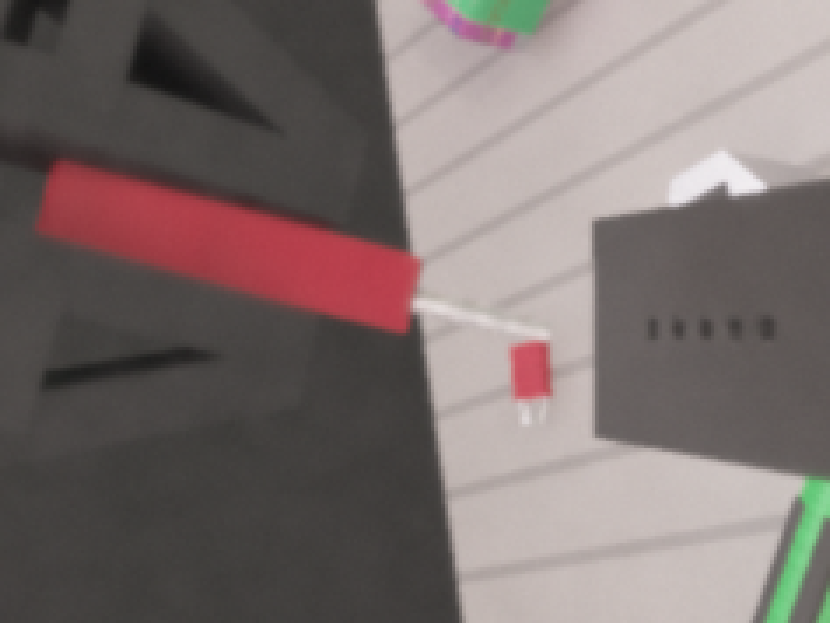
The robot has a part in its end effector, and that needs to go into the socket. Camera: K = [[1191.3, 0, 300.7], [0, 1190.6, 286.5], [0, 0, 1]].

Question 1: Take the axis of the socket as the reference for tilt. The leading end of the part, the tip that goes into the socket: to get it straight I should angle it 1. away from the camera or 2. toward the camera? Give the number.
1

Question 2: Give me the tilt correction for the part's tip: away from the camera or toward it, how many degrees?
Away from the camera, 3°

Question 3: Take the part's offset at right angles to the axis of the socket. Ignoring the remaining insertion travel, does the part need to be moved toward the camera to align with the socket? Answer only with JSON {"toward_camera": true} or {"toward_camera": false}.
{"toward_camera": true}

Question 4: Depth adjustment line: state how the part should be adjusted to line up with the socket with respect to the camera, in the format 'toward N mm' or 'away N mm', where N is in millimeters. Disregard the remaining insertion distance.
toward 3.6 mm

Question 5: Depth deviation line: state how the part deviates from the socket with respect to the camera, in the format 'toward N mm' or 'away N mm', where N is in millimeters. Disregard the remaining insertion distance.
away 3.6 mm

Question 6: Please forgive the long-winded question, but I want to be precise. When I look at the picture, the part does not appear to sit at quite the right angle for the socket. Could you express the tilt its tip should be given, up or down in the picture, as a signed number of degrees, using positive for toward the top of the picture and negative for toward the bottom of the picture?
+13°

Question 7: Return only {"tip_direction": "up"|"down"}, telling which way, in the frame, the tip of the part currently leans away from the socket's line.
{"tip_direction": "down"}

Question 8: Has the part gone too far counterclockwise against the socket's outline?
No

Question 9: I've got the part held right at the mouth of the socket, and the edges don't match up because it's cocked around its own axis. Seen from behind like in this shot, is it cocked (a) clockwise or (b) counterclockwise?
a

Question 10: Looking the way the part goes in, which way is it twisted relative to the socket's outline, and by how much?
Clockwise, 4°

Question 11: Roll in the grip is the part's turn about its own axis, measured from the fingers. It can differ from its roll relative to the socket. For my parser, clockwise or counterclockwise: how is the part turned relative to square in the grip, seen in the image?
clockwise

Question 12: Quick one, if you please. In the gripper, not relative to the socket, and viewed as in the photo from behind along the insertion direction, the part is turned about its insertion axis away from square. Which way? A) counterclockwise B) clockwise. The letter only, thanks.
B
